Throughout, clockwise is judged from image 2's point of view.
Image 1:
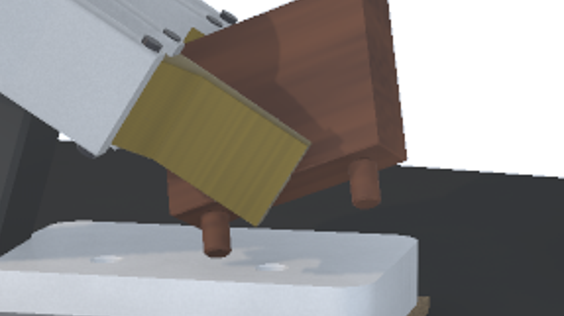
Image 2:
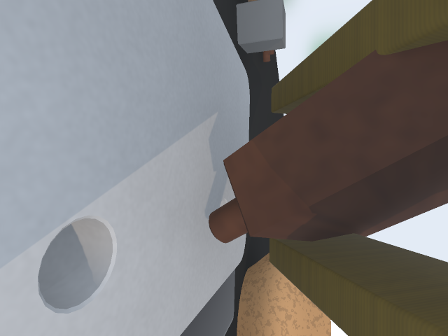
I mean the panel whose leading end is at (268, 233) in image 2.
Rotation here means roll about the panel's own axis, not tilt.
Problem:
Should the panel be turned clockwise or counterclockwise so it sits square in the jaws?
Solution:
Counterclockwise
